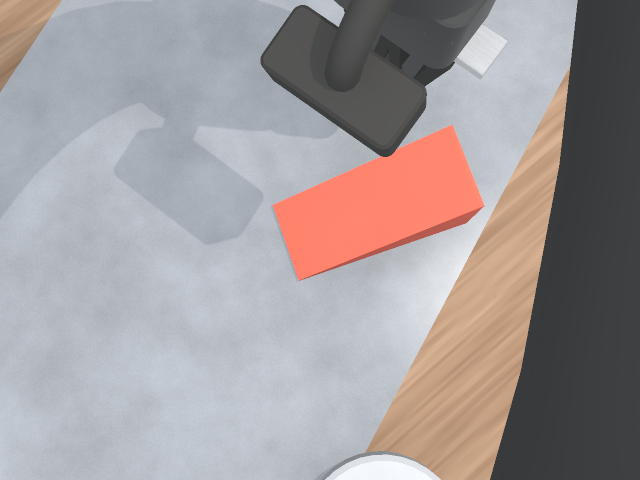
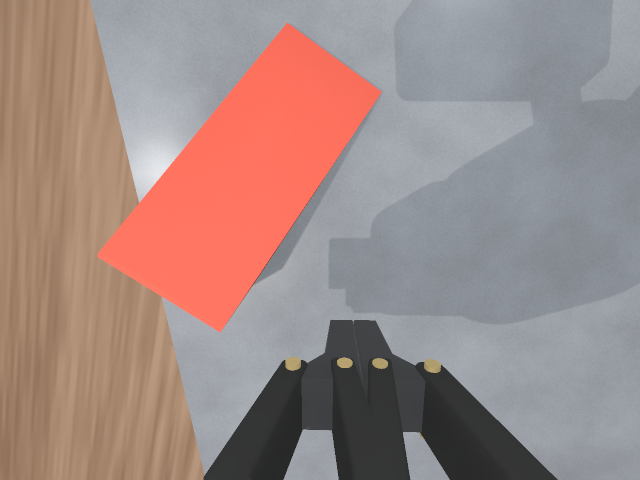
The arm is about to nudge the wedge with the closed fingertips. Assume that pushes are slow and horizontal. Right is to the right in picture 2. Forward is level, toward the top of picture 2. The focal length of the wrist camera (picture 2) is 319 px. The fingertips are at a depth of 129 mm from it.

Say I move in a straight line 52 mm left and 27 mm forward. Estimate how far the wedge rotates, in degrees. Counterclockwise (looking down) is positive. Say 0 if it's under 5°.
-21

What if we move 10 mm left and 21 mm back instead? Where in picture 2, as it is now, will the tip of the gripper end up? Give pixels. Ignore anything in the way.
[328, 385]

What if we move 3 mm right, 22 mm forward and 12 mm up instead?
[365, 299]
